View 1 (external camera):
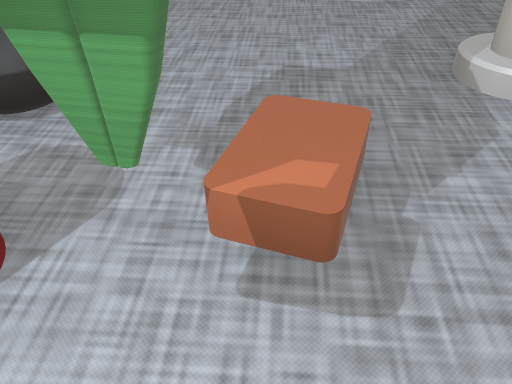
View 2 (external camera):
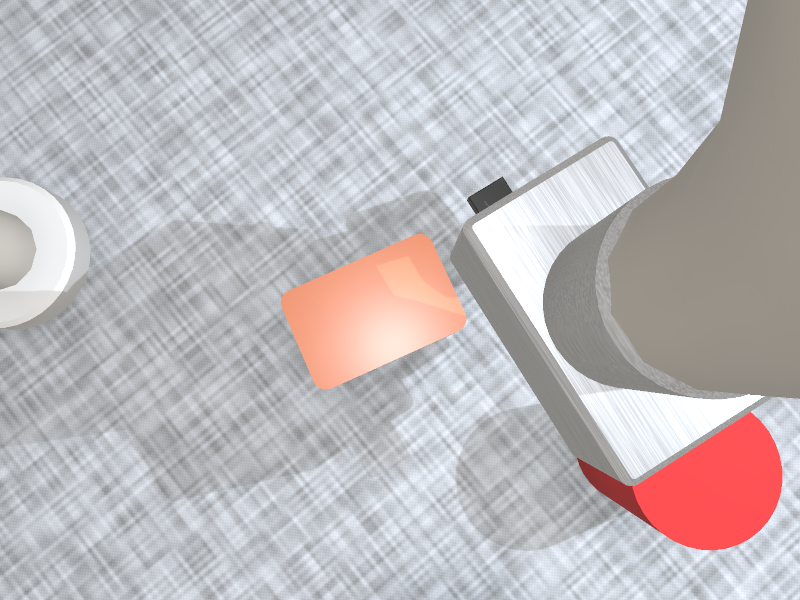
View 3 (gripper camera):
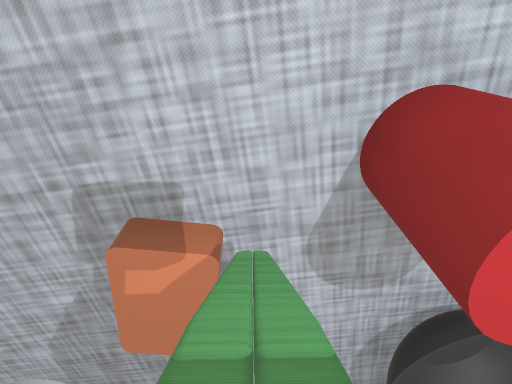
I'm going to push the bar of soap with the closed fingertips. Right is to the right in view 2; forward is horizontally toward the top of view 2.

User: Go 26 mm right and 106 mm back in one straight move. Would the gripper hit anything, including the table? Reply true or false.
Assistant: false
